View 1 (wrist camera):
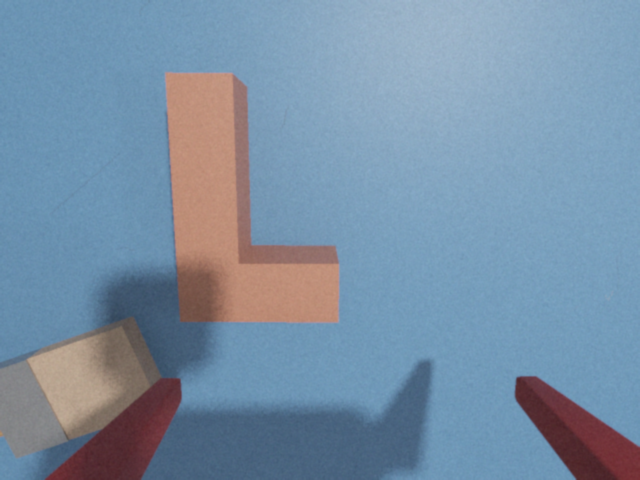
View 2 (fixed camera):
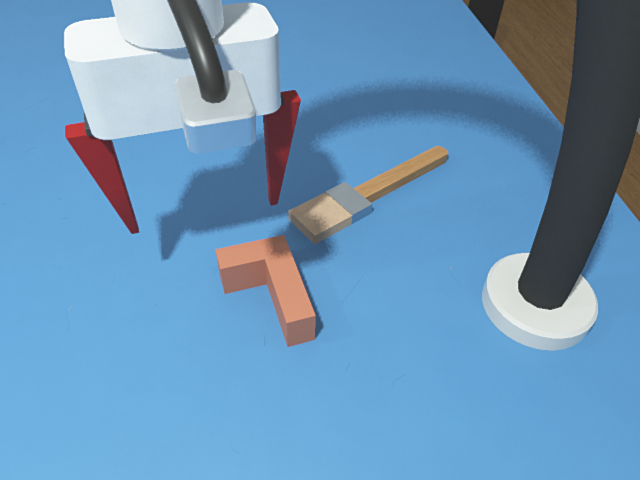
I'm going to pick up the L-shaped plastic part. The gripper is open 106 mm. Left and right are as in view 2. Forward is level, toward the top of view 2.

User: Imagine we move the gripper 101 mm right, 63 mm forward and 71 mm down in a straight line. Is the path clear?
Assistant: No.
